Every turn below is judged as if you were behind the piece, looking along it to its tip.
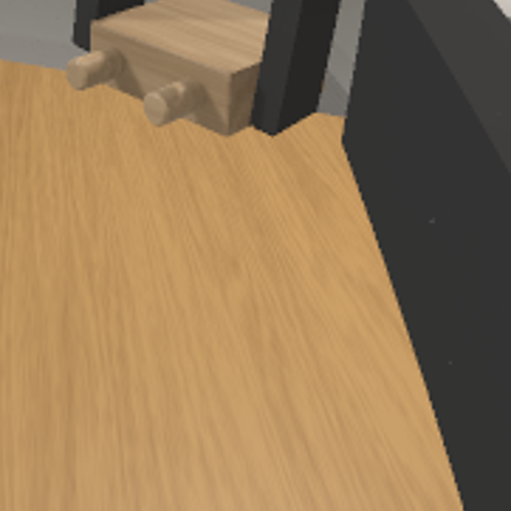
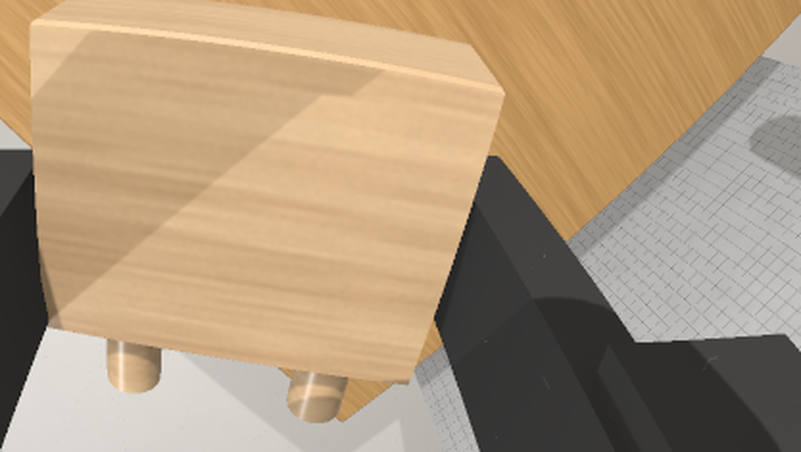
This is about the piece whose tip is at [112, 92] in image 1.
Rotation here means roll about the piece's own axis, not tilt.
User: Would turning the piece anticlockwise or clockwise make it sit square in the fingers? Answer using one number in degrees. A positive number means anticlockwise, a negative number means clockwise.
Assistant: 6
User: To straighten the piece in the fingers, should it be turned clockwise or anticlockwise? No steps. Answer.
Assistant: Anticlockwise
